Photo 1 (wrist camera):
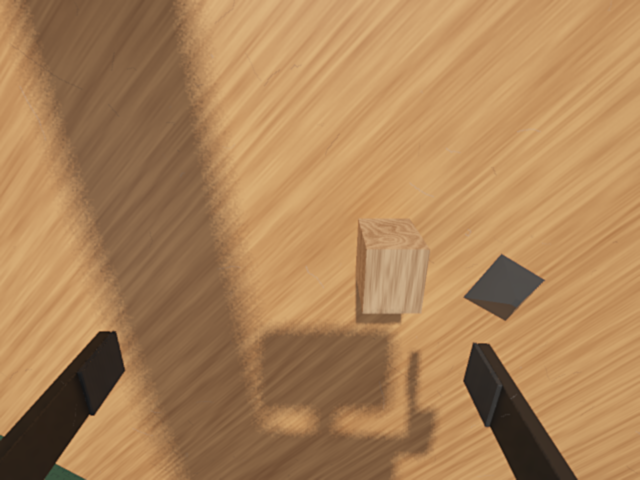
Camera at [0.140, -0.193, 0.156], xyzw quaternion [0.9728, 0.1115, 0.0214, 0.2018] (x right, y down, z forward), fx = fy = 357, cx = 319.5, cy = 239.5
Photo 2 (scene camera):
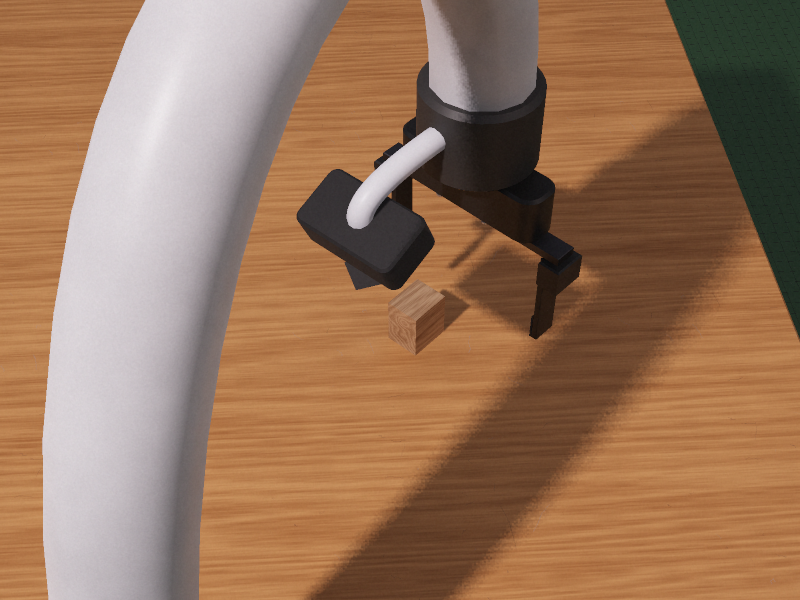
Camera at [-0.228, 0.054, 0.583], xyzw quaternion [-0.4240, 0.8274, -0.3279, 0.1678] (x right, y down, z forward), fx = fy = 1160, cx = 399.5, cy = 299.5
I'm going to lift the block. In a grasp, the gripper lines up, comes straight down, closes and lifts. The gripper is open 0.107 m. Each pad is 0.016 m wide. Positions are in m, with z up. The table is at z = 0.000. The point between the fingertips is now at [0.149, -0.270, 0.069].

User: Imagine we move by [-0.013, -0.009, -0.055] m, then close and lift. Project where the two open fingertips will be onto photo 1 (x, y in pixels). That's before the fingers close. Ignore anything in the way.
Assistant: [153, 278] and [388, 285]

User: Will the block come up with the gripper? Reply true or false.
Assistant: false
